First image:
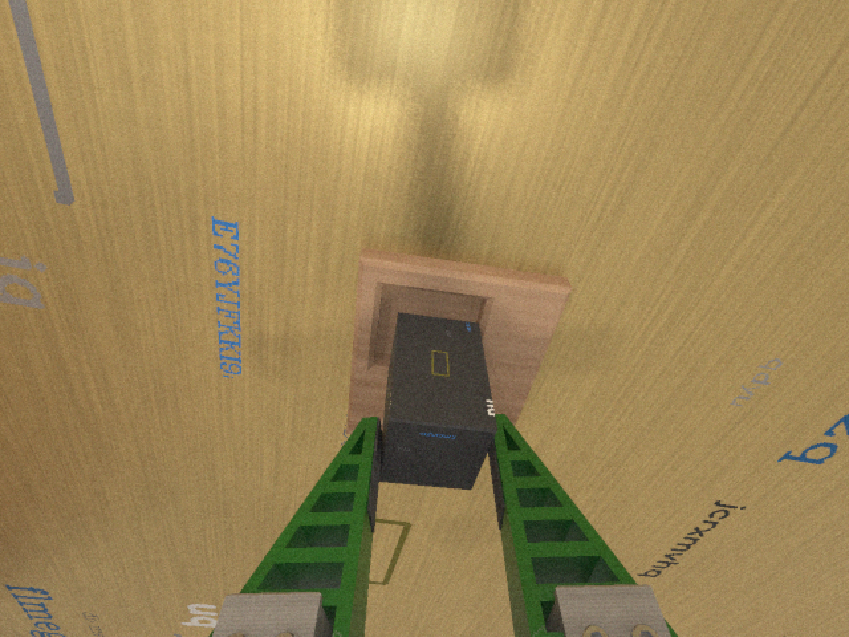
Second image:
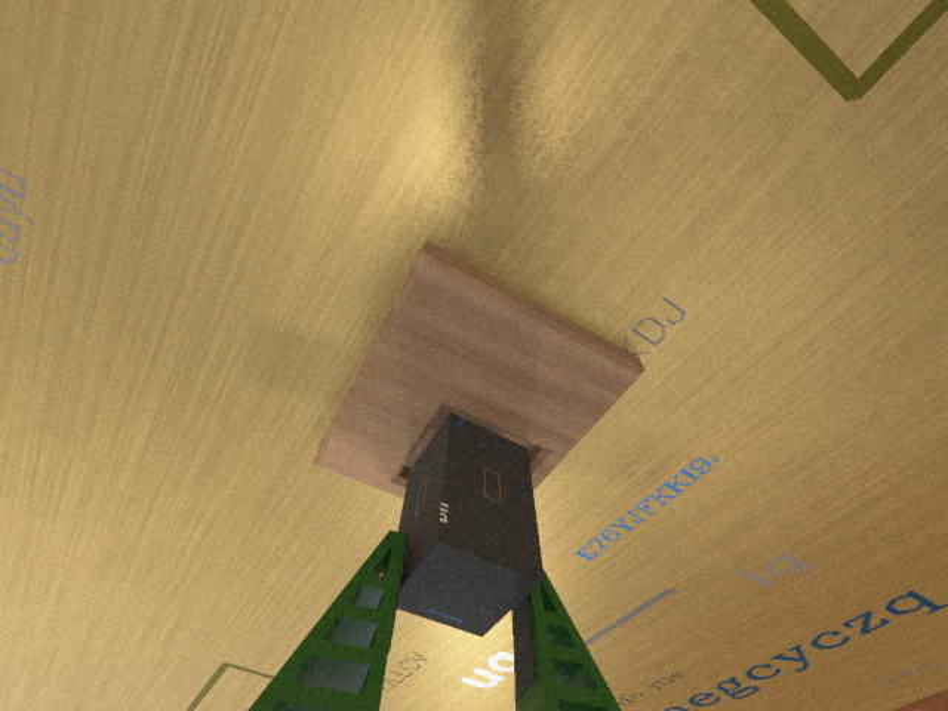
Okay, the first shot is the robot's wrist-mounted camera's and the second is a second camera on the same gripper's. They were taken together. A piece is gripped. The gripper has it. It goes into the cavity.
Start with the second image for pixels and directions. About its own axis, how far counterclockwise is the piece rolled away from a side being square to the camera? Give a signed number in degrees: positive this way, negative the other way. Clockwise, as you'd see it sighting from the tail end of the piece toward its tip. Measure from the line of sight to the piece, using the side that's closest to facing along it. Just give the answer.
-28

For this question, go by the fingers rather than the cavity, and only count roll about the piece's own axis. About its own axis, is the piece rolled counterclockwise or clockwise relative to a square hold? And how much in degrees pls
Clockwise, 12 degrees

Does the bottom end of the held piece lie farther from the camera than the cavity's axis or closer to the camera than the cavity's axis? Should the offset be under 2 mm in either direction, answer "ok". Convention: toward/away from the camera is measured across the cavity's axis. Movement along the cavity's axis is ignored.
Closer

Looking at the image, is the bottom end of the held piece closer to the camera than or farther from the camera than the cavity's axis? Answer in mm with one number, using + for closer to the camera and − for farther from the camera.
4.2

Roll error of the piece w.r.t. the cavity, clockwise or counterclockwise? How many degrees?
Clockwise, 1 degree

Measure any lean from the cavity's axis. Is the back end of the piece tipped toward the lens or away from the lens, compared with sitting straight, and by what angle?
Toward the lens, 2°

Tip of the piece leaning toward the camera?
No
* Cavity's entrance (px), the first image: (426, 337)
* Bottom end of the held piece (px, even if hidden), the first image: (431, 347)
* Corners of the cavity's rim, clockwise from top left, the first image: (382, 288), (487, 302), (465, 379), (372, 368)
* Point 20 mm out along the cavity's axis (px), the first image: (427, 377)
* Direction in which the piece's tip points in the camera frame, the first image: [-0.01, -0.60, 0.80]
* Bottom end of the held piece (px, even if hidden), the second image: (467, 458)
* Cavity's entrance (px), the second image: (468, 466)
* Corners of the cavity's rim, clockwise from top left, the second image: (445, 408), (543, 452), (488, 515), (396, 480)
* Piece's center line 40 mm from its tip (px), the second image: (462, 575)
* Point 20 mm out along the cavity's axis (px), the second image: (465, 518)
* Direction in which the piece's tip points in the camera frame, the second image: [0.00, -0.50, 0.86]
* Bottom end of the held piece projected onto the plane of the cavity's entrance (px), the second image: (467, 457)
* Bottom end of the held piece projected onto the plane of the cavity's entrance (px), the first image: (431, 346)
